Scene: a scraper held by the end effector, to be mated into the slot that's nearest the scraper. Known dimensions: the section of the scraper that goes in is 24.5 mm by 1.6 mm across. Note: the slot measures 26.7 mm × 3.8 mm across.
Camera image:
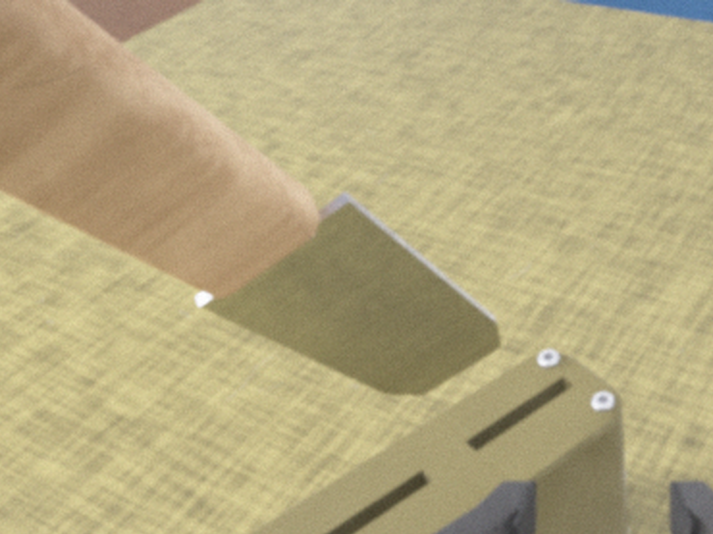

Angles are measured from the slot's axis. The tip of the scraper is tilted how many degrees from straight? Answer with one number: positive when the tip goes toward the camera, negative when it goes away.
-21°
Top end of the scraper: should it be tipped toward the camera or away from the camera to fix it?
away
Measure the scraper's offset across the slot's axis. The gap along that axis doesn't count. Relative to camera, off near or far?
Near
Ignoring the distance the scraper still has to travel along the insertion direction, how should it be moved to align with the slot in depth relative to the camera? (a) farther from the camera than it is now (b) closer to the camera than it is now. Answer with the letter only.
a
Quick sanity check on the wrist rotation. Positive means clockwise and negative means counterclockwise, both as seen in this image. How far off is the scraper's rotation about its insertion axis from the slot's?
21°
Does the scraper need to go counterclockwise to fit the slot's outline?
Yes
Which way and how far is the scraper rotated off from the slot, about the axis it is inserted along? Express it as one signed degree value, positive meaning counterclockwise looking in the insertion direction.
-21°
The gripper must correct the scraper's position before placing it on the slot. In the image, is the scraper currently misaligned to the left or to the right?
To the left
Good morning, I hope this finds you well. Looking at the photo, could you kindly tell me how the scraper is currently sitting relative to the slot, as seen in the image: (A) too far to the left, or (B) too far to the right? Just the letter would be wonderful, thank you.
A
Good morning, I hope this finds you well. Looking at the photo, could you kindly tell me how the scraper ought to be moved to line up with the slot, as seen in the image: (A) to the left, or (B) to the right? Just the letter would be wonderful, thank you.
B
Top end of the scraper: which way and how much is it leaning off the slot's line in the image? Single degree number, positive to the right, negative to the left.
-22°
